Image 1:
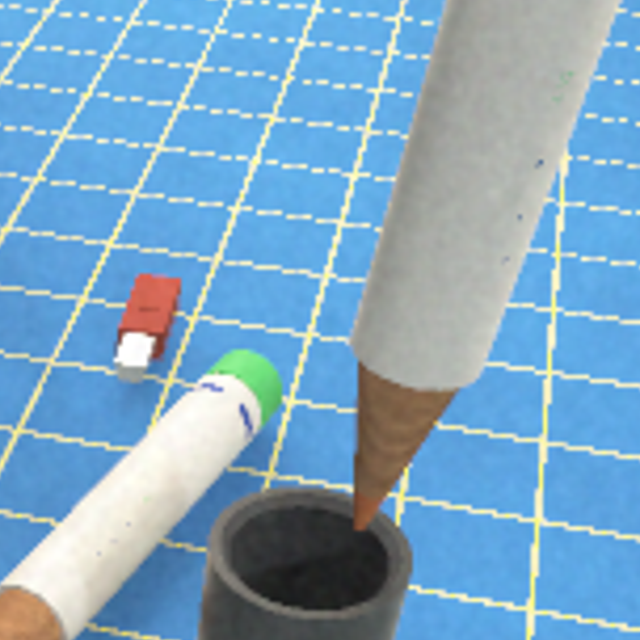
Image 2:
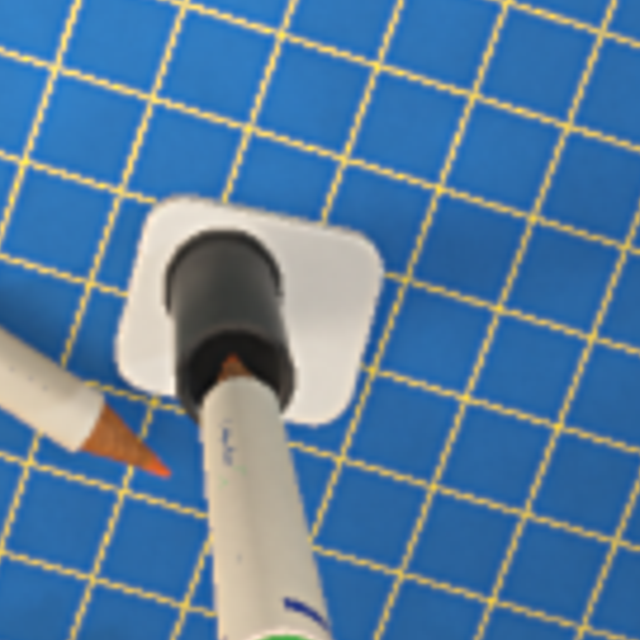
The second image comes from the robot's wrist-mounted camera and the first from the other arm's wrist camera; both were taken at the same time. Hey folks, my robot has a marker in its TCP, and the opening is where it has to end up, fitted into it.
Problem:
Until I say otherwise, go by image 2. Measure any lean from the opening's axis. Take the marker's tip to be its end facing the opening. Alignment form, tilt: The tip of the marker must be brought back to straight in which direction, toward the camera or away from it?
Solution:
The tip must be brought back 5° toward the camera.

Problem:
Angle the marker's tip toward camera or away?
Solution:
toward

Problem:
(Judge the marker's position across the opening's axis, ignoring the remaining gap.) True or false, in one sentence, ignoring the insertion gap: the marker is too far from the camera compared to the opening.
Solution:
False, it is not too far from the camera.

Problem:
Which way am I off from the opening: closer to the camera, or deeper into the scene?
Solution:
Closer to the camera.
